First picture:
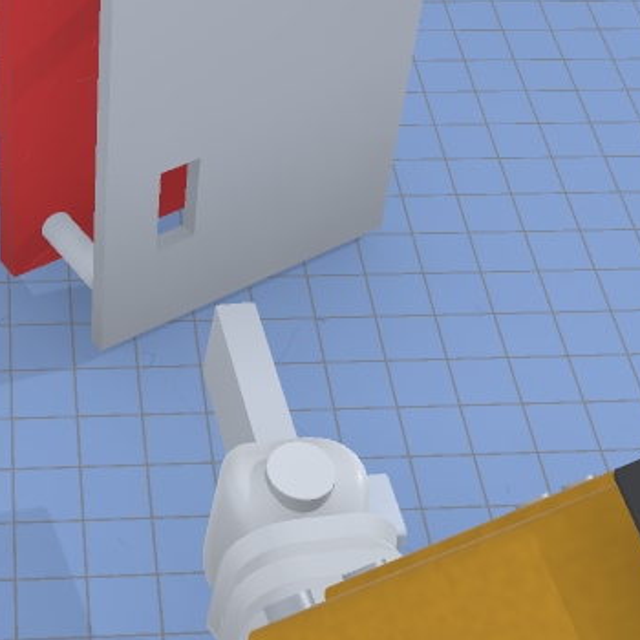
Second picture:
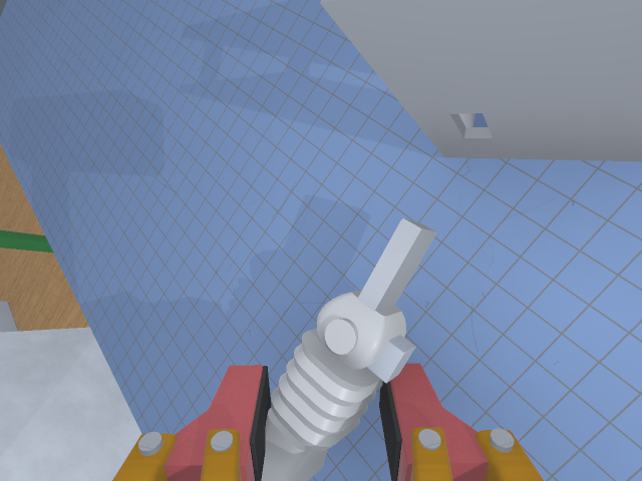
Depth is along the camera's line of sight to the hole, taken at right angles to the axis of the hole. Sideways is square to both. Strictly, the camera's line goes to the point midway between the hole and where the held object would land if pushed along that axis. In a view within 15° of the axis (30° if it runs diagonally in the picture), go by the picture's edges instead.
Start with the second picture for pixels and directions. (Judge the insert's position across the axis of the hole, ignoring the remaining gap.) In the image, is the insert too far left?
Yes
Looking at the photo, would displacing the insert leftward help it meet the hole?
No
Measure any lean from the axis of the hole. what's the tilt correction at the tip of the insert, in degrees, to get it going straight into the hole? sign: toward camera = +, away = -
-11°
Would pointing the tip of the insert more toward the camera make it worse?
Yes
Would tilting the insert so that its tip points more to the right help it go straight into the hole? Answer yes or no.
no
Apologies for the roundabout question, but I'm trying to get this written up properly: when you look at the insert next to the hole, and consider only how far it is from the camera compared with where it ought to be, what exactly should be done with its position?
Move it closer to the camera
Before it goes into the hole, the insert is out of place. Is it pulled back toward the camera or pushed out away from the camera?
Pushed out
